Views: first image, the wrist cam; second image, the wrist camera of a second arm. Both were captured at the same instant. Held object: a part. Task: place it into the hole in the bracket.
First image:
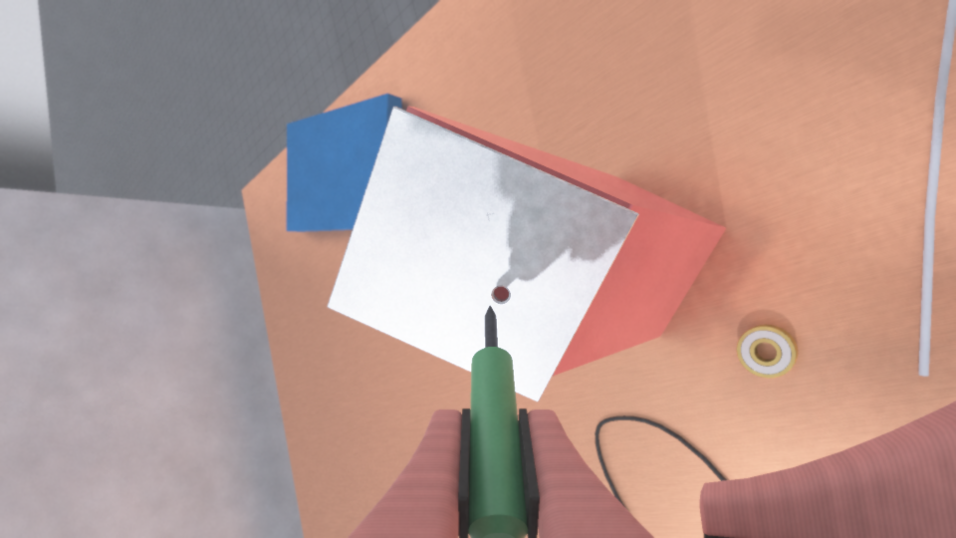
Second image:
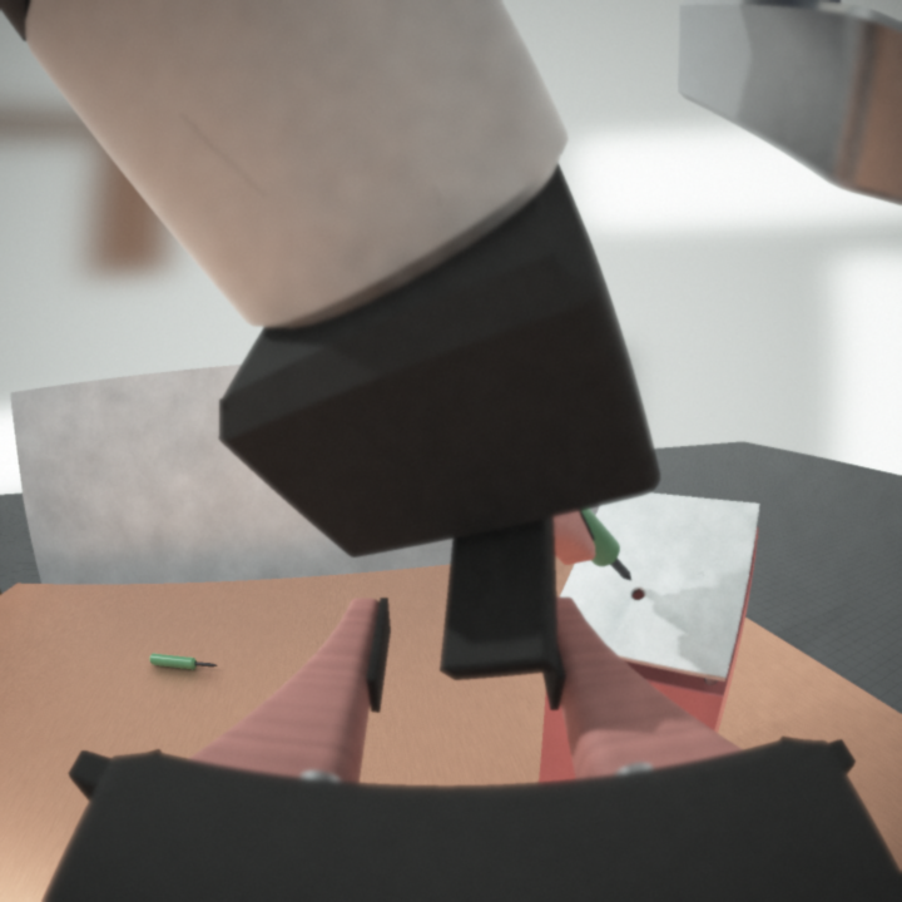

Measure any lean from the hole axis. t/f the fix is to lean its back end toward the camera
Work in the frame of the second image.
false
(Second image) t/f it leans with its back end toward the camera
true
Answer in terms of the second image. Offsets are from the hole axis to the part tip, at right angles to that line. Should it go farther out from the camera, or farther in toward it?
Farther in toward the camera, 2.7 mm.
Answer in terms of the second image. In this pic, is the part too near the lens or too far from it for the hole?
Too far
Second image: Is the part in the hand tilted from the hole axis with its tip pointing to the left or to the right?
right
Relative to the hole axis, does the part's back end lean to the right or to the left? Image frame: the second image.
left
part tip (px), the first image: [490, 305]
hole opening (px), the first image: [500, 294]
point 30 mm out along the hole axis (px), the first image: [488, 336]
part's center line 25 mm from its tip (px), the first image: [492, 366]
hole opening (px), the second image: [638, 593]
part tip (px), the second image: [631, 580]
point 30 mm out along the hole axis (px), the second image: [628, 541]
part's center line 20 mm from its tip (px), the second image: [609, 556]
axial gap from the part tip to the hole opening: 5.2 mm
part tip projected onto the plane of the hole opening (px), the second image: [632, 588]
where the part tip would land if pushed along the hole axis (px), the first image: [492, 299]
